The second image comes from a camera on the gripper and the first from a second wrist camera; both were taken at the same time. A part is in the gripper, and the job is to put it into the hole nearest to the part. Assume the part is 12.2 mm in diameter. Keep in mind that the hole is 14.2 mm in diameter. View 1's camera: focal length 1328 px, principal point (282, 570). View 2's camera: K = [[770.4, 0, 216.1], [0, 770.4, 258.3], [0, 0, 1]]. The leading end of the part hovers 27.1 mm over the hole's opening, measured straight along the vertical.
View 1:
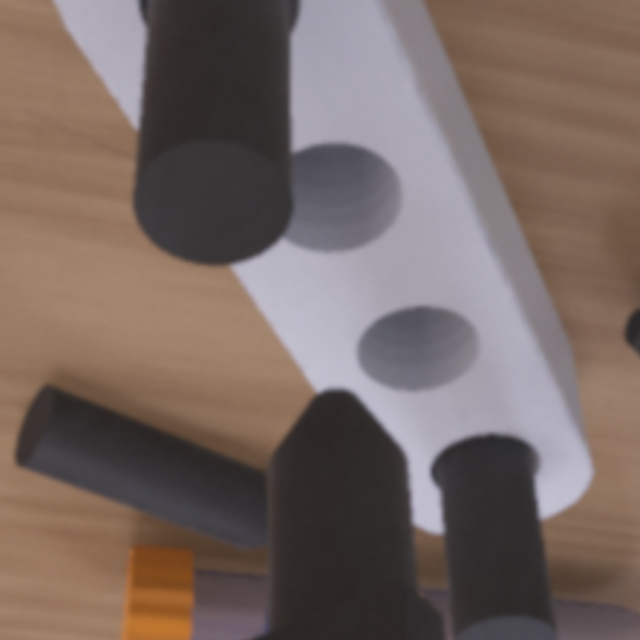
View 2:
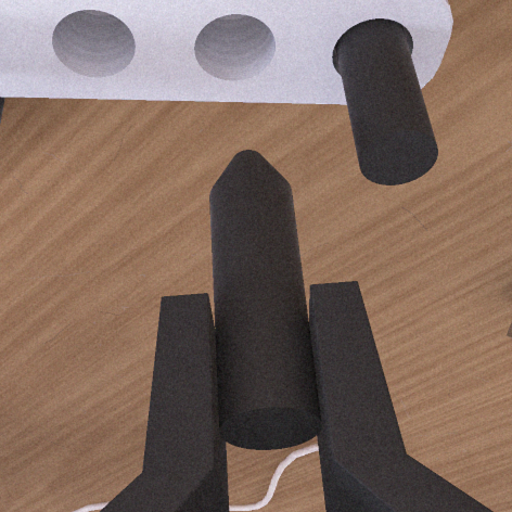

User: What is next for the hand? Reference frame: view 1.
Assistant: It's lined up and straight, so slide it straight in.
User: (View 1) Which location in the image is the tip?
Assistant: (335, 404)
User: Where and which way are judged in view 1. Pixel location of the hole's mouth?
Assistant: (332, 200)
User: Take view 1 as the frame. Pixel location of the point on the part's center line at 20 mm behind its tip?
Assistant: (343, 594)
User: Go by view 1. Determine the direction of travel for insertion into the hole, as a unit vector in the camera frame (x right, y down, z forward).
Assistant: [-0.01, -0.83, 0.55]
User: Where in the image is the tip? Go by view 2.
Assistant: (247, 160)
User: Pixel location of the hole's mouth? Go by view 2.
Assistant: (235, 48)
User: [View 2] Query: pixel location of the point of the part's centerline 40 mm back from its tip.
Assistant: (268, 399)
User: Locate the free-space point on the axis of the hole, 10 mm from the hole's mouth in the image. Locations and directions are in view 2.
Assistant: (238, 87)
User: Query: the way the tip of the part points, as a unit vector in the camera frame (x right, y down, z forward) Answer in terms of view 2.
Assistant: [-0.04, -0.80, 0.59]
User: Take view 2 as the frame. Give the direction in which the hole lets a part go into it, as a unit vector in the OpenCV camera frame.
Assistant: [-0.04, -0.80, 0.60]
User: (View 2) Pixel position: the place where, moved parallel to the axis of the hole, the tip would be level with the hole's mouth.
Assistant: (238, 47)
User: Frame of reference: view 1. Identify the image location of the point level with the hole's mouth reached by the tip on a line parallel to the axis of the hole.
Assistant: (327, 197)
